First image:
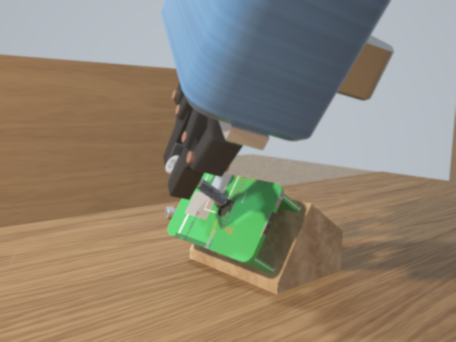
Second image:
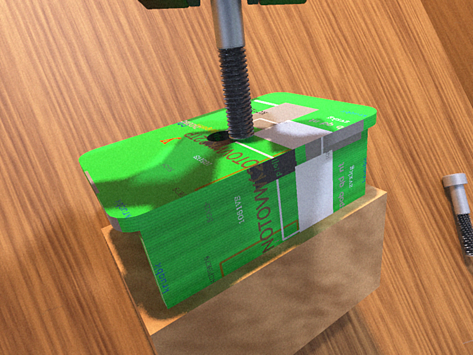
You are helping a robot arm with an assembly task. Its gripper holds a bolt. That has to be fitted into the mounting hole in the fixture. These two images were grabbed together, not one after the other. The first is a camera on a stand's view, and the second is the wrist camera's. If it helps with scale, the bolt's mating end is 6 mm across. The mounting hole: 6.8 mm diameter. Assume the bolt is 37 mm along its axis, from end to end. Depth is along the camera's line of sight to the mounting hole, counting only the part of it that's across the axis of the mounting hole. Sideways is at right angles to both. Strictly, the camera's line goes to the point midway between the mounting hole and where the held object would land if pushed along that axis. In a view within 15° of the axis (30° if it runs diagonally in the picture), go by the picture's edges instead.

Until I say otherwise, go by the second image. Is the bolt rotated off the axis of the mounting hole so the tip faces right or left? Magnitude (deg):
2° left
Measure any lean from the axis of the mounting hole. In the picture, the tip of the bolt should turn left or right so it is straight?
right
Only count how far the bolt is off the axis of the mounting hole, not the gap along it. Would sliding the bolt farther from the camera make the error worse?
No
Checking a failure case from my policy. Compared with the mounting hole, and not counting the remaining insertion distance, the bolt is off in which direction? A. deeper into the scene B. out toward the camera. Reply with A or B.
B
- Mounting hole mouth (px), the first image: (223, 210)
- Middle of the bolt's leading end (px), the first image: (222, 200)
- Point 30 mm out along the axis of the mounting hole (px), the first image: (182, 182)
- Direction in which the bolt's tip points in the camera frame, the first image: [0.61, 0.50, 0.62]
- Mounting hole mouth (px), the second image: (220, 135)
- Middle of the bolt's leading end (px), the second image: (241, 135)
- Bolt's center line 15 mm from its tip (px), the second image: (233, 66)
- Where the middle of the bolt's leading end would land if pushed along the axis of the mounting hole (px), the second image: (241, 136)
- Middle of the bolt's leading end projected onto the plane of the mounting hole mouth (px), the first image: (223, 200)
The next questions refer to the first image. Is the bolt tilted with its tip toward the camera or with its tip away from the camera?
It's tilted 2° with its tip toward the camera.
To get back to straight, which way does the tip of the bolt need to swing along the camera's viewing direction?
Away from the camera
